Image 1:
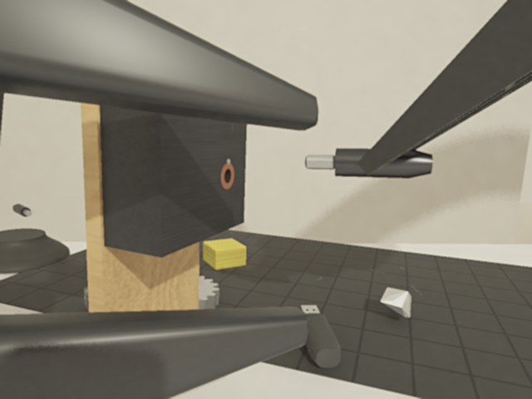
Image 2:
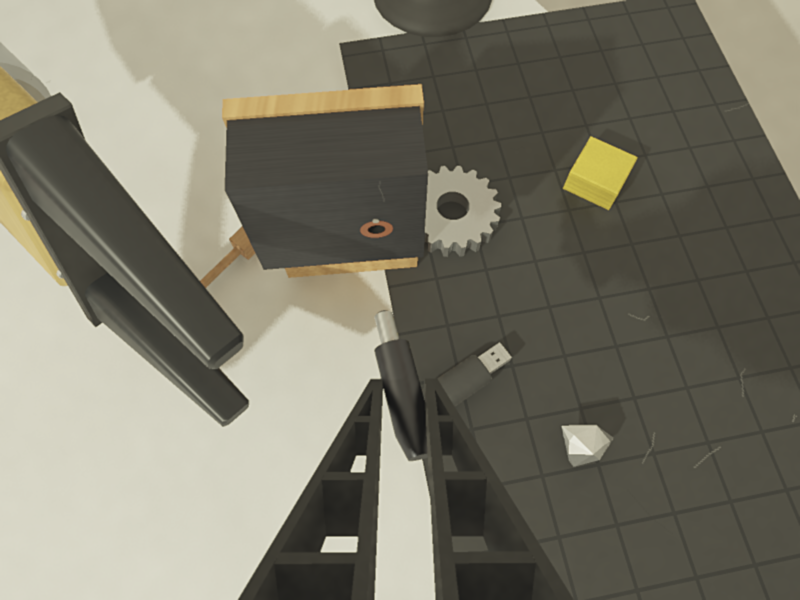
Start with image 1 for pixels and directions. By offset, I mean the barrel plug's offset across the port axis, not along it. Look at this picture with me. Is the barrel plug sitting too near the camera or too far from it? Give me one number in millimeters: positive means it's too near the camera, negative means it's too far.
+1 mm
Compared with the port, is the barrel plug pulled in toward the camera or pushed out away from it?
Pulled in
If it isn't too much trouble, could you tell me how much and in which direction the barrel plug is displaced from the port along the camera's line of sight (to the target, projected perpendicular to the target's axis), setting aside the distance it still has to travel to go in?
1 mm toward the camera
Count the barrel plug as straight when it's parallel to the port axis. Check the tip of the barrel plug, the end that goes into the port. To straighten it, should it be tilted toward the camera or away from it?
Away from it
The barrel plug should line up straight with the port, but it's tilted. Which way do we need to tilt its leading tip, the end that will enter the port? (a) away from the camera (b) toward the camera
a
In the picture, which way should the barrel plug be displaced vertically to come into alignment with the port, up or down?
Down
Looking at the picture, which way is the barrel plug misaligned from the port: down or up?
Up
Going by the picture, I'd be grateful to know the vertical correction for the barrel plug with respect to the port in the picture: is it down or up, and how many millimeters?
Down, 8 mm
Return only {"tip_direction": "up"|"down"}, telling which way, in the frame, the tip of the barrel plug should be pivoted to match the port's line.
{"tip_direction": "up"}
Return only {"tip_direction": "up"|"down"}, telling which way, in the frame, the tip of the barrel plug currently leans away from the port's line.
{"tip_direction": "down"}
